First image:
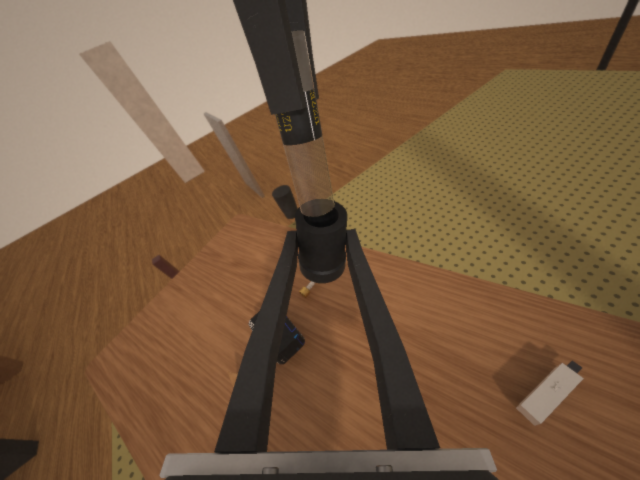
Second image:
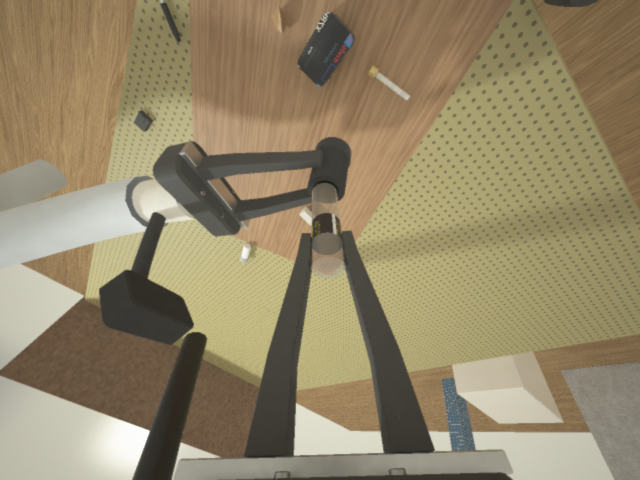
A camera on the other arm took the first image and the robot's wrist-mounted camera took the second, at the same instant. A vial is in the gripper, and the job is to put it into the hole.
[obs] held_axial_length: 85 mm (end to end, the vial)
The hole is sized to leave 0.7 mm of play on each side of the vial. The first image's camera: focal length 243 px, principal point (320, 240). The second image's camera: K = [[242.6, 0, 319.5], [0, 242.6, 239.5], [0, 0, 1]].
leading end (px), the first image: (317, 208)
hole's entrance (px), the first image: (321, 215)
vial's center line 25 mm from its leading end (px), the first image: (309, 170)
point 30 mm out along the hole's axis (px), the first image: (320, 174)
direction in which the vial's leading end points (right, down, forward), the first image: [0.19, 0.81, 0.56]
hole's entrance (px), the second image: (326, 190)
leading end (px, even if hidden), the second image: (324, 193)
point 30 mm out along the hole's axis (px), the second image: (321, 216)
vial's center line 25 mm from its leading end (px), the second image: (325, 210)
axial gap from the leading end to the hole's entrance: 6 mm
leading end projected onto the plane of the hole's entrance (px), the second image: (325, 188)
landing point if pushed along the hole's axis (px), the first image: (318, 215)

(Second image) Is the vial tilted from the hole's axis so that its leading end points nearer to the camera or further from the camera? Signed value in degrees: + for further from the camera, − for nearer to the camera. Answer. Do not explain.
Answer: 13.7

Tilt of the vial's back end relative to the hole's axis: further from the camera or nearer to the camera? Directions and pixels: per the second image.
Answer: nearer

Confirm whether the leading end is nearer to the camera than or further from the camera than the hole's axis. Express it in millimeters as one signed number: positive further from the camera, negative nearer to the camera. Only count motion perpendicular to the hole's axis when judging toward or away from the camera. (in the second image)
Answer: -2

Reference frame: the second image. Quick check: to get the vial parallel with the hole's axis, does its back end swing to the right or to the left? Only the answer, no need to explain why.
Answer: left

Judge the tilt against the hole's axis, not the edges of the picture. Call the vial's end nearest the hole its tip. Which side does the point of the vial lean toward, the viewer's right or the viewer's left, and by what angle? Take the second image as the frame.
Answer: The viewer's left, 7.8°

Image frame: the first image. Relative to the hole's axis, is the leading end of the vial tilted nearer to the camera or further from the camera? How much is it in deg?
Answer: 12.7° nearer
